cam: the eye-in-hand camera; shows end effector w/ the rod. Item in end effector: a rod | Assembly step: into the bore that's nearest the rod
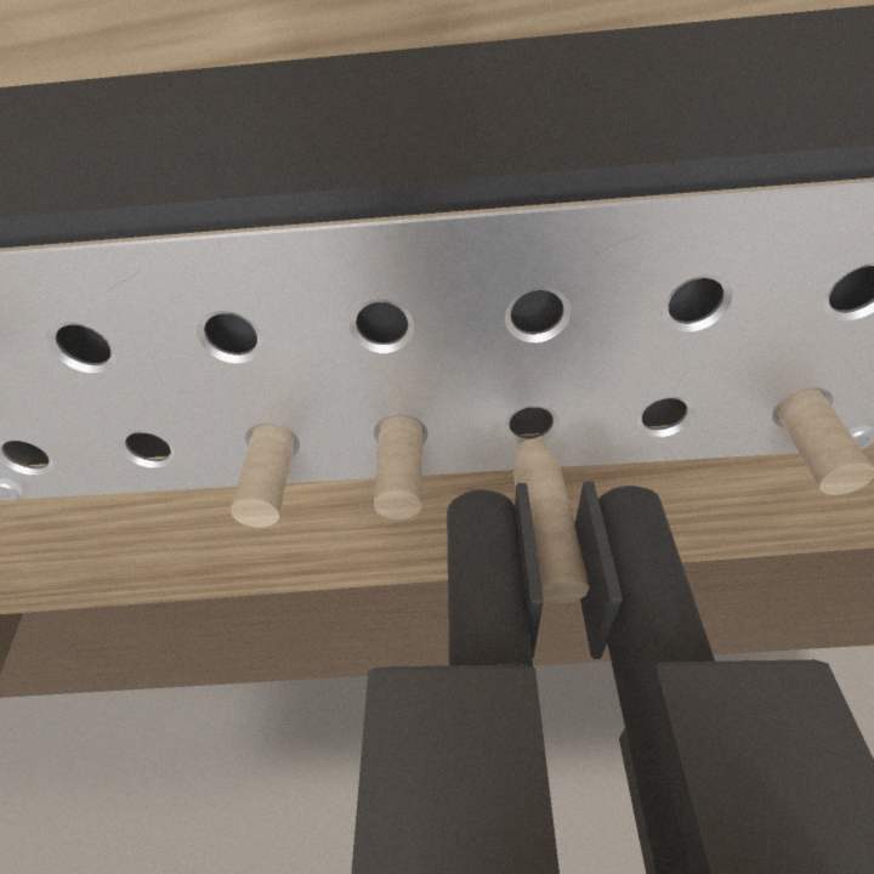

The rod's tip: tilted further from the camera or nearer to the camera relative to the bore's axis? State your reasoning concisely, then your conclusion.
If it were straight, the rod would be seen about 48° from end-on
It's seen about 54° from end-on
Its tail end leans 54 - 48 = 6° further from the camera, so its tip points nearer to the camera
So: nearer
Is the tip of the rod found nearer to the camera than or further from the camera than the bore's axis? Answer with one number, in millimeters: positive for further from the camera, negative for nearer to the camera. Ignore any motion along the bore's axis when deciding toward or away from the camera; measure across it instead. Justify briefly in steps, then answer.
Tip at [531, 448], bore at [531, 425]
Gap along the axis ≈ 8.4 mm
Pushed straight in, it lands at [527, 420]
Its miss has a component of 5.7 px nearer to the camera
Scale that way ≈ 3.04 px/mm
Offset = 5.7 / 3.04 = 1.9 mm
So: -1.9
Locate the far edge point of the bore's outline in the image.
[534, 440]
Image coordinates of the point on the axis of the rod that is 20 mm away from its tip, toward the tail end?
[548, 528]
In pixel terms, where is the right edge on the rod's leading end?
[546, 445]
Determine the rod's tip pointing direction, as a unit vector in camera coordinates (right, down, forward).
[-0.07, -0.78, 0.62]
